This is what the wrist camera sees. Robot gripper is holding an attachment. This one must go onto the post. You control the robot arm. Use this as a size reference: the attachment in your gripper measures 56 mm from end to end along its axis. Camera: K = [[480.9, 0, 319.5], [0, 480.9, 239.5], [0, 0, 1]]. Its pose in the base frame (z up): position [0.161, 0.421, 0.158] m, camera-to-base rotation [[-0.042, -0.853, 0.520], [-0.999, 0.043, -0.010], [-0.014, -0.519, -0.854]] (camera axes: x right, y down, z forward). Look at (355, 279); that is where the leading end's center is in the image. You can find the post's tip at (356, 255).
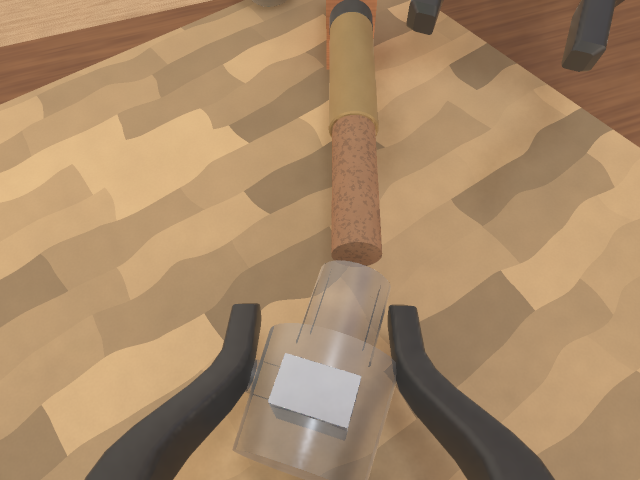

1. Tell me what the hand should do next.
Swing the attachment's rear end 16° to the right, pivoting on its leading end. Shift the attachment 0.6 mm to the right and 1.9 mm nearer to the camera. Then guide it straight on.
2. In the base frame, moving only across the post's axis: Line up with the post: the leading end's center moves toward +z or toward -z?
+z
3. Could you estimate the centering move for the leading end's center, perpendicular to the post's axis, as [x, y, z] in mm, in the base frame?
[0.0, -0.5, 1.9]
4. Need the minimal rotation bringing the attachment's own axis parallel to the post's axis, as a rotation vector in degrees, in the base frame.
[0, 1, 16]
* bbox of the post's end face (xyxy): [331, 242, 382, 267]
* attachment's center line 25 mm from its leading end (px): (332, 355)
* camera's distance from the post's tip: 15.0 cm
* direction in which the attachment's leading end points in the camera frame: [0.30, -0.83, 0.48]
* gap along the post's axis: 7.4 mm
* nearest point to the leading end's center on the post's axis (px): (357, 276)
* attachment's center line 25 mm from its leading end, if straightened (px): (357, 359)
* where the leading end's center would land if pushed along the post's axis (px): (355, 258)
